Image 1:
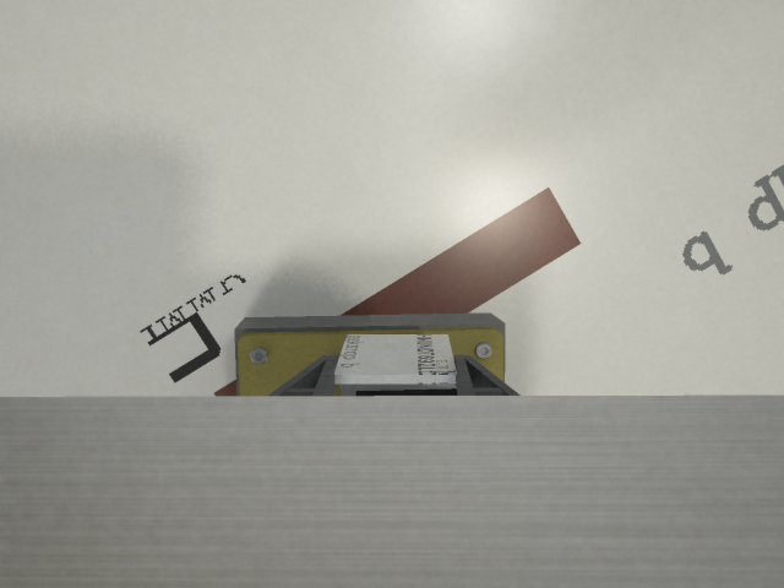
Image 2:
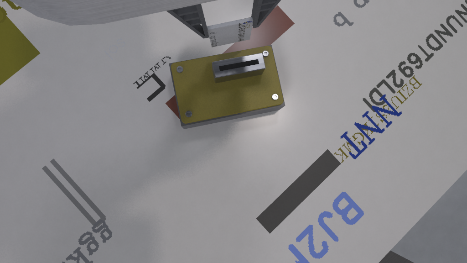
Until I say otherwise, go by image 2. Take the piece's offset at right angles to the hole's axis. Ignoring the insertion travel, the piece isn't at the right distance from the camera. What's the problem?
It's too far from the camera.

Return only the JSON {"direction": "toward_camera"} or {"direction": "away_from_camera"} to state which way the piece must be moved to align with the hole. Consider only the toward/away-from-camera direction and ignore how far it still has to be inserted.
{"direction": "toward_camera"}

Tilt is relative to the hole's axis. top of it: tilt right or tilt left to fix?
right

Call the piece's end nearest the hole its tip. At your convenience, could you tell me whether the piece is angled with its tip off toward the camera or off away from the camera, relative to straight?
Away

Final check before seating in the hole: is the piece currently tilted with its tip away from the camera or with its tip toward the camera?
It is tilted with its tip 5.7° away from the camera.

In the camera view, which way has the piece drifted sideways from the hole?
To the left

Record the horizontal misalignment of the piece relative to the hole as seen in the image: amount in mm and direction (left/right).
8.2 mm left

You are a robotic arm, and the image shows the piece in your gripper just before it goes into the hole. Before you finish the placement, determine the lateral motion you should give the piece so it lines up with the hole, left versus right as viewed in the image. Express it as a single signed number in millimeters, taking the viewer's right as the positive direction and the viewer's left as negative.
+8.2 mm
